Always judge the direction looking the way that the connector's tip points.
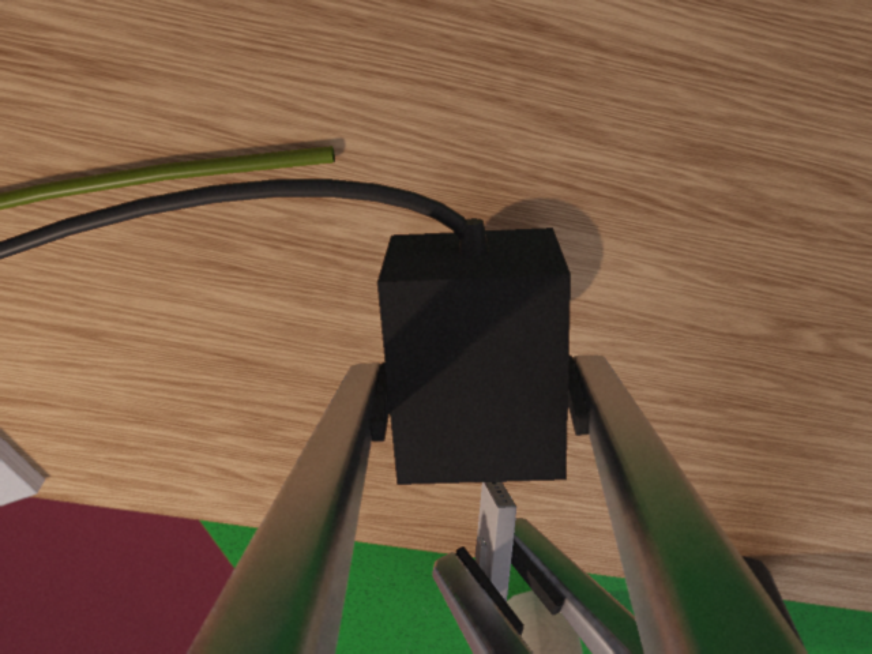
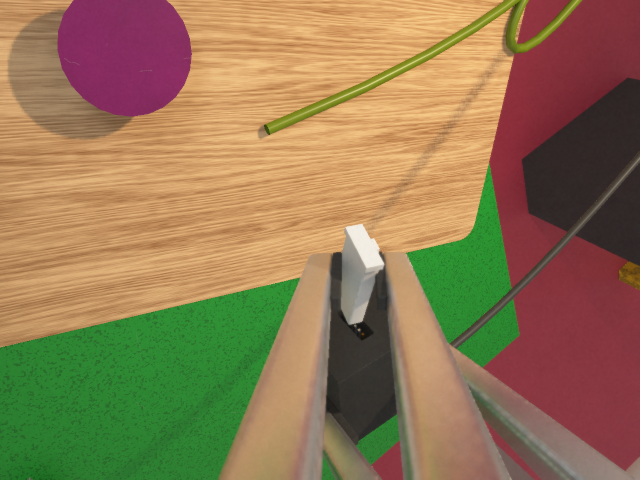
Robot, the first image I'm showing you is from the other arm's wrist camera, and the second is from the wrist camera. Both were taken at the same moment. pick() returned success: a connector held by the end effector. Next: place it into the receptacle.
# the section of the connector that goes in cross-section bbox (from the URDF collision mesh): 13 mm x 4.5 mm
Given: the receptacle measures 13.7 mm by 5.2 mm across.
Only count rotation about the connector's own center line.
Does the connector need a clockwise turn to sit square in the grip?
yes
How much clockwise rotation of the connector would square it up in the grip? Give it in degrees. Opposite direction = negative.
+22
